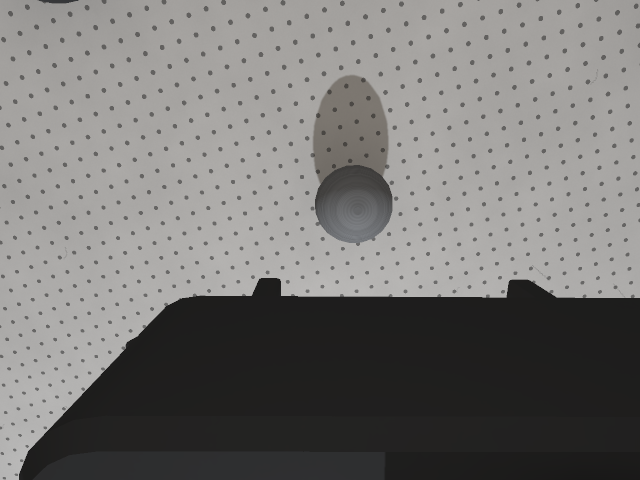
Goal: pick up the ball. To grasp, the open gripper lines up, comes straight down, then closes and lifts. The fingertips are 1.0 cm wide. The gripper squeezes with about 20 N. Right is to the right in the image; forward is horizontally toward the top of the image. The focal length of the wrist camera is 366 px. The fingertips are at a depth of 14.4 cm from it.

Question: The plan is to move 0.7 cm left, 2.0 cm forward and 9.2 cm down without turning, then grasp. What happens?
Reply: It's held firmly, and lifts cleanly.

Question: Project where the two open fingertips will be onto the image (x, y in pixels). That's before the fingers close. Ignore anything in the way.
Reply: [282, 205] and [425, 206]

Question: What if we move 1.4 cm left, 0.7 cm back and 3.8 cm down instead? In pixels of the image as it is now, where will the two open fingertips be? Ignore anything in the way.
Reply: [260, 276] and [439, 277]

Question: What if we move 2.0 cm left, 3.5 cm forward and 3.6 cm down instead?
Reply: [243, 193] and [433, 194]

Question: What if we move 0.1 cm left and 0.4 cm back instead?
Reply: [279, 303] and [502, 304]

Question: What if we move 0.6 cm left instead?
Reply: [265, 293] and [490, 294]

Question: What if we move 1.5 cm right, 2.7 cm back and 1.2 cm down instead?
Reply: [318, 340] and [517, 340]

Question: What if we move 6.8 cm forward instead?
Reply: [276, 109] and [530, 112]
